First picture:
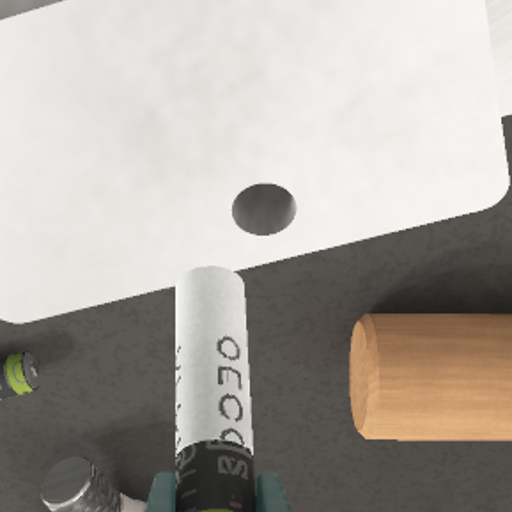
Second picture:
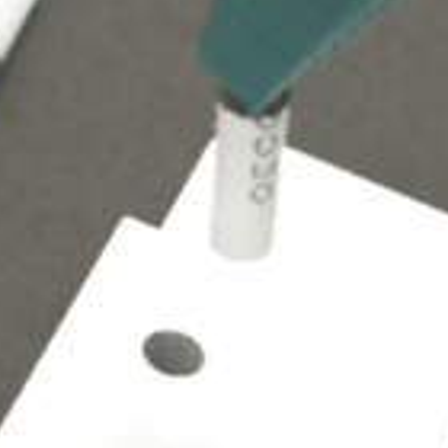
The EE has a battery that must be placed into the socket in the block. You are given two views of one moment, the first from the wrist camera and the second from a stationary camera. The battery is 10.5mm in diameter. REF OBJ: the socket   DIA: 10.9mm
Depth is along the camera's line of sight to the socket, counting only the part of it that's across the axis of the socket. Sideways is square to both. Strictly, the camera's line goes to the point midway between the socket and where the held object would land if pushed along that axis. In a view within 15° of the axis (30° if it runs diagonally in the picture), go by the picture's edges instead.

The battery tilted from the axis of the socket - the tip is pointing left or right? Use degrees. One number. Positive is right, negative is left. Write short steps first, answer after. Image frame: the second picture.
Tip at (240, 244)
20 mm back along its center line: (249, 147)
If it were straight, that would be at (269, 159)
The difference has a component of 23.2 px left
At about 6.6 px/mm, that's 23.2 / 6.6 = 3.5 mm
Its back end leans asin(3.5 / 20) = 10° that way, so its tip points right
=> +10
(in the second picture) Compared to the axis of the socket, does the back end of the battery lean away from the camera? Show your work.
If it were straight, the battery would be seen about 44° from end-on
It's seen about 49° from end-on
Its back end leans 49 - 44 = 5° away from the camera, so its tip points towards the camera
=> yes
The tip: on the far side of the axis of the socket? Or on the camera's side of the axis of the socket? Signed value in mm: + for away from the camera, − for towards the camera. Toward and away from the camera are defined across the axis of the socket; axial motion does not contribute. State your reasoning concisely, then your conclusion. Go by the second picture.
The second picture: tip at (240, 244), socket at (173, 353)
The first picture: tip at (209, 285), socket at (264, 210)
Let g be the gap along the axis, d the offset away from the second picture's camera, and s the offset to the right in the second picture
s ≈ 4.5 mm
In the second picture it looks 19.8 mm out along the axis: 0.68 g + 0.74 d = 19.8
In the first picture it looks -9.3 mm across the axis (right is positive): -0.95 d - 0.31 s = -9.3
Solving: g = 20.1 mm, d = 8.3 mm
=> +8.3
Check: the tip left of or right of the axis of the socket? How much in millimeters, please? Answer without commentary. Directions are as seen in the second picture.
right, 4.5 mm
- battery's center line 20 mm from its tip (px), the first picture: (212, 397)
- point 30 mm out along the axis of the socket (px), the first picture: (275, 332)
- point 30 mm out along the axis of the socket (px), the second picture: (214, 230)
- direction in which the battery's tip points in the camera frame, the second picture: [0.09, 0.78, 0.62]
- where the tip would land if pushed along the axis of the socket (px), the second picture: (212, 326)
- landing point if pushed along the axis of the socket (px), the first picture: (207, 207)
